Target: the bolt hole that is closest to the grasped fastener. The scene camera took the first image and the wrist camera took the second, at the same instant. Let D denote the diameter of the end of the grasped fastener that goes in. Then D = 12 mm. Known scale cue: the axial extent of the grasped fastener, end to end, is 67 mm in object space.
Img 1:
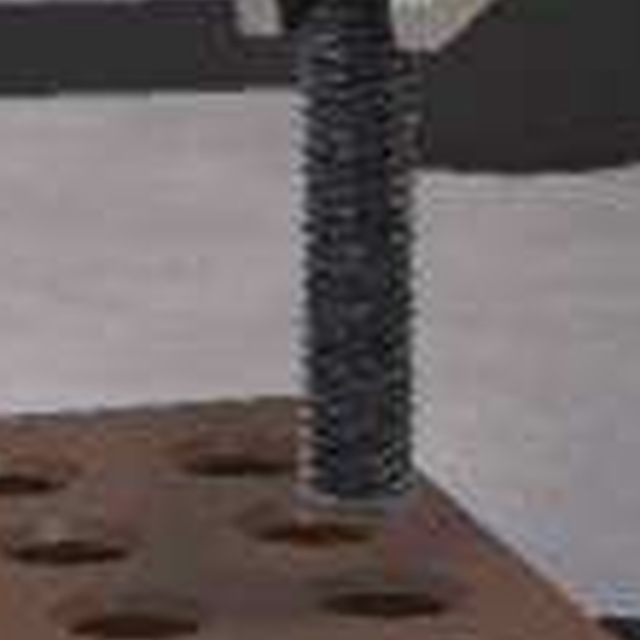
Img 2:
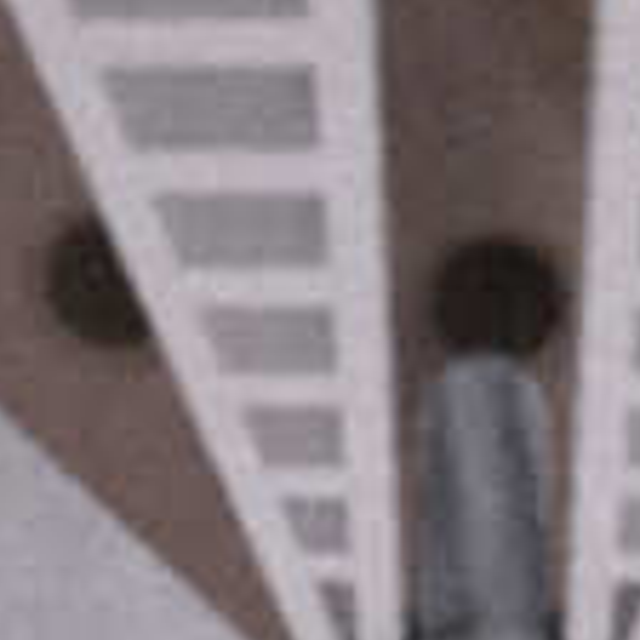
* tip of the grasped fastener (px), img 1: [357, 494]
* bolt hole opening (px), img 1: [389, 593]
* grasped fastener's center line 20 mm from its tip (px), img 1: [357, 301]
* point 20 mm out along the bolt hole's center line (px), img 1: [391, 403]
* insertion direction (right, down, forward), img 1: [-0.01, 0.96, 0.29]
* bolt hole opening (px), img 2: [496, 310]
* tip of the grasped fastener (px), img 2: [483, 412]
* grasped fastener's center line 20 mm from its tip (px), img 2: [483, 507]
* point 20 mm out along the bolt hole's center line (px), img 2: [497, 395]
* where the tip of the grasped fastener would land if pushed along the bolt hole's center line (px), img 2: [483, 362]
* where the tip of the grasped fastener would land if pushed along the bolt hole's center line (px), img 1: [356, 605]

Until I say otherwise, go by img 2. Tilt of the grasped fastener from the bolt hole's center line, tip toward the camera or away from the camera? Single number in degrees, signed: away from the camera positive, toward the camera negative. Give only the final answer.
0

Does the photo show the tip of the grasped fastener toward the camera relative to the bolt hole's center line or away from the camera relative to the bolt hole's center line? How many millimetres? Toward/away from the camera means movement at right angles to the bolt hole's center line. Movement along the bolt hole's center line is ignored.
5.4 mm away

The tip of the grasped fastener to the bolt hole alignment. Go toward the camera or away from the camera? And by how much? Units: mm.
5.4 mm toward
